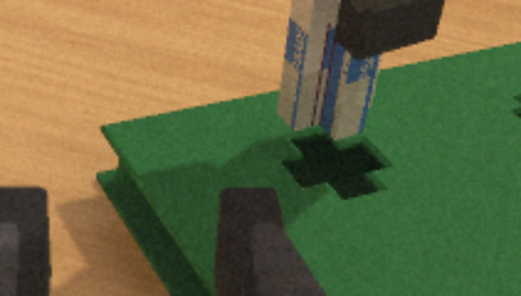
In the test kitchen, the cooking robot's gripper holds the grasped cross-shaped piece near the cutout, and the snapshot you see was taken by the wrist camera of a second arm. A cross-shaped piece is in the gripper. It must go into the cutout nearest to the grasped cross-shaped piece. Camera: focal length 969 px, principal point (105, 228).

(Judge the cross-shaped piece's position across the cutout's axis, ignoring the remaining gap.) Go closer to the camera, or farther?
Closer.

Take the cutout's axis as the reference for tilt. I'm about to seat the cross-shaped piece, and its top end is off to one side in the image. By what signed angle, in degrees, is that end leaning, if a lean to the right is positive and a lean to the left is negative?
-5°

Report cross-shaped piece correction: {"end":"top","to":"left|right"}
{"end":"top","to":"right"}

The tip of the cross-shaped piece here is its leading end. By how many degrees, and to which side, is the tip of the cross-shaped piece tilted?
5° to the right

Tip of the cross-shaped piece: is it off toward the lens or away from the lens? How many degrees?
Away from the lens, 4°

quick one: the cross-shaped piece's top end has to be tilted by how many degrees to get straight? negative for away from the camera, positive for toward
-4°

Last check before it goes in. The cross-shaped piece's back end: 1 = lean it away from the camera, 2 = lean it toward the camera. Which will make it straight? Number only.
1

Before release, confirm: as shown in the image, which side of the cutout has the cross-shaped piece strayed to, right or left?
Left

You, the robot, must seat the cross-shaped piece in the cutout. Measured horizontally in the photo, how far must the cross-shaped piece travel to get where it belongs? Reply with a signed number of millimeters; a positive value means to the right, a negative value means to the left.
+4 mm

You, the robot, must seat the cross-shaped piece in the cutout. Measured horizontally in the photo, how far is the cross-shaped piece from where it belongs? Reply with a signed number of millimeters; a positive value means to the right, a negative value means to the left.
-4 mm
